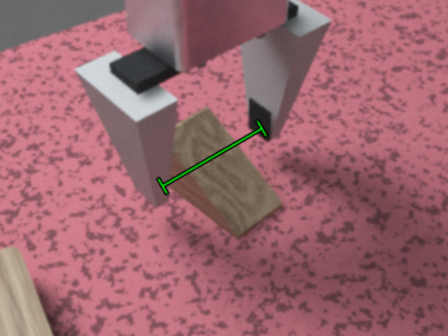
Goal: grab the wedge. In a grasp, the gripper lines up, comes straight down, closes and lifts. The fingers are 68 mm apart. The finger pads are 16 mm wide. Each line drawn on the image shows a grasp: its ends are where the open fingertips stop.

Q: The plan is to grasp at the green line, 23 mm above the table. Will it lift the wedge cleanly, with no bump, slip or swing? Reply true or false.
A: true
